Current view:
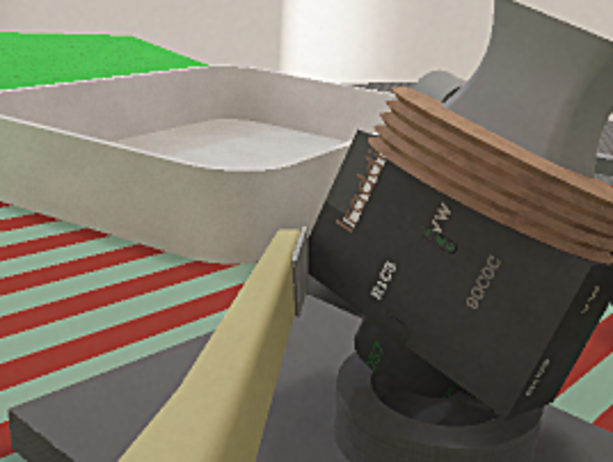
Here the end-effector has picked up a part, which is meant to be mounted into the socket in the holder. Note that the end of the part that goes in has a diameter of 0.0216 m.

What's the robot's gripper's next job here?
Tilt the part's top 19 degrees left and 8 degrees toward the camera, pivoting on its lower end. Move the part 7.1 mm right and 1.1 mm away from the camera. Then guide it straight in.
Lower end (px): (404, 366)
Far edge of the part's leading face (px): (406, 346)
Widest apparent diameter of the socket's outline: 131 px
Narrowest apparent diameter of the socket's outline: 67 px
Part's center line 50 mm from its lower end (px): (531, 119)
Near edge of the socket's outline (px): (437, 421)
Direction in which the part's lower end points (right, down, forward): [-0.43, 0.87, 0.24]
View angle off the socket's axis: 60 degrees
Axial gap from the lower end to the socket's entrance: 3.7 mm
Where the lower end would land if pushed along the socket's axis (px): (402, 383)
